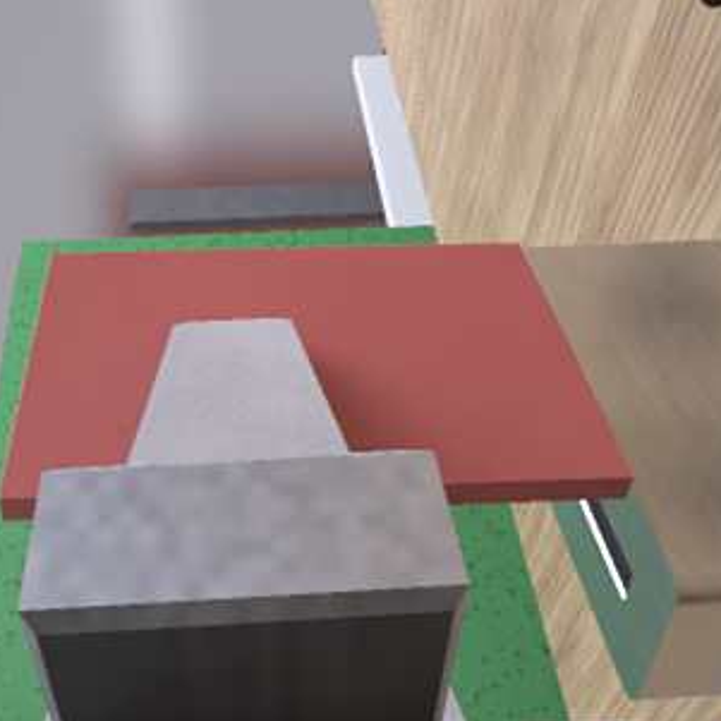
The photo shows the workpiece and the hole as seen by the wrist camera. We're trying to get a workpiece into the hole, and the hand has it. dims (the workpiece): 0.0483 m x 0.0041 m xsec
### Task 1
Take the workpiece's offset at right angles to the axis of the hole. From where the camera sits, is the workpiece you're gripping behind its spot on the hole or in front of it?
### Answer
In front

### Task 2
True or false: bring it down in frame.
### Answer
True
